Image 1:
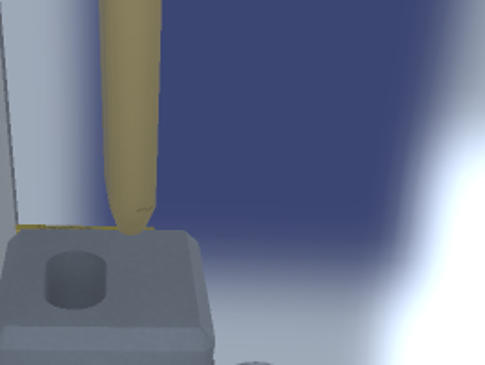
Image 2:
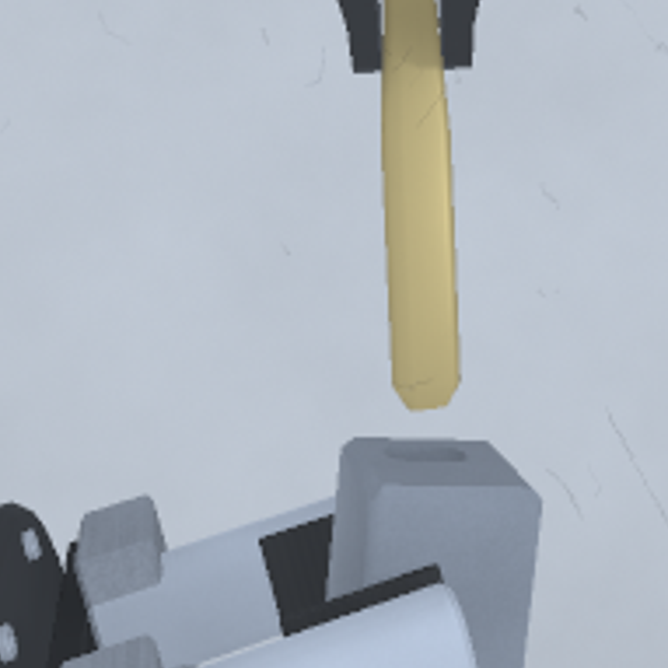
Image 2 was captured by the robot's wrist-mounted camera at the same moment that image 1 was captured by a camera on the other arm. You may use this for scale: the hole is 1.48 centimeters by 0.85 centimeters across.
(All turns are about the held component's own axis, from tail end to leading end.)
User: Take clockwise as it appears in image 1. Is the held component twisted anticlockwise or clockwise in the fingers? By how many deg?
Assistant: 20 deg anticlockwise

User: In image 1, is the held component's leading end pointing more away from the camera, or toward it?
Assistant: Away

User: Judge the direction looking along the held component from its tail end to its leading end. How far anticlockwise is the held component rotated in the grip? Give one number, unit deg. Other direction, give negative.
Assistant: 20
